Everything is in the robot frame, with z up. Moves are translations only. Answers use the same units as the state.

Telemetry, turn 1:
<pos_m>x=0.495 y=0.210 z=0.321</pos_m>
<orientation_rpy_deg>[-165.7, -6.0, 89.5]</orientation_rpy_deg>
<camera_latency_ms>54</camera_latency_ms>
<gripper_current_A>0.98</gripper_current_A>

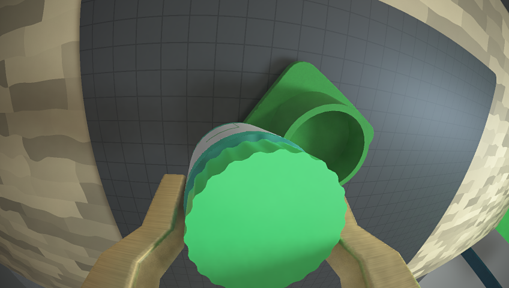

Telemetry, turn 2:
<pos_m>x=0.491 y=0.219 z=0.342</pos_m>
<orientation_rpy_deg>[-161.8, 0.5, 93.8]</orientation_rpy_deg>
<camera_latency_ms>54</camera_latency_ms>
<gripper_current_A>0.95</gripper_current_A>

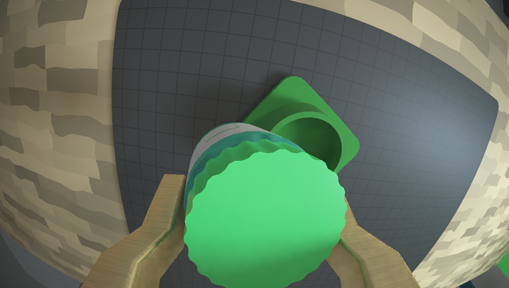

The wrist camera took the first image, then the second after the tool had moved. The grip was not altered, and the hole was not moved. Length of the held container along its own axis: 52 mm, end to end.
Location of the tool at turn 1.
x=0.495 y=0.210 z=0.321
